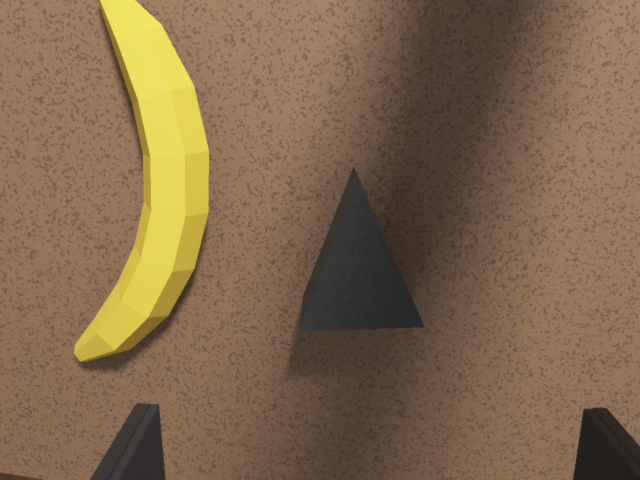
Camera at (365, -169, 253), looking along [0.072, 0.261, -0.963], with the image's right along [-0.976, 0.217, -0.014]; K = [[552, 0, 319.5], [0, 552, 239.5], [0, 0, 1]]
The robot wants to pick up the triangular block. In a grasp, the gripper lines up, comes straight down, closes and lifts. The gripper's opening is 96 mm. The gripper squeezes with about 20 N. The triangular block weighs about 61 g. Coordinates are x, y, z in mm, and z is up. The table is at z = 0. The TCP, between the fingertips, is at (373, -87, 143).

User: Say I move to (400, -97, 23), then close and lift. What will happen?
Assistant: A finger hits the triangular block on the way in.

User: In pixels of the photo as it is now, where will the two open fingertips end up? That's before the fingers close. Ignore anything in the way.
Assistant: (176, 267) and (394, 268)

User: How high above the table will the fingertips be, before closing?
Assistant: 23 mm

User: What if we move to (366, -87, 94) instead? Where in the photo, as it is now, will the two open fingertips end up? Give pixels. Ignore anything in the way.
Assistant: (228, 346) and (531, 349)

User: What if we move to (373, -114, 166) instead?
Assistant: (83, 400) and (616, 405)

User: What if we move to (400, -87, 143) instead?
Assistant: (56, 468) and (461, 472)

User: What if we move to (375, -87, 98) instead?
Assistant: (197, 358) and (505, 360)

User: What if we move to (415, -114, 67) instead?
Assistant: (89, 269) and (357, 271)
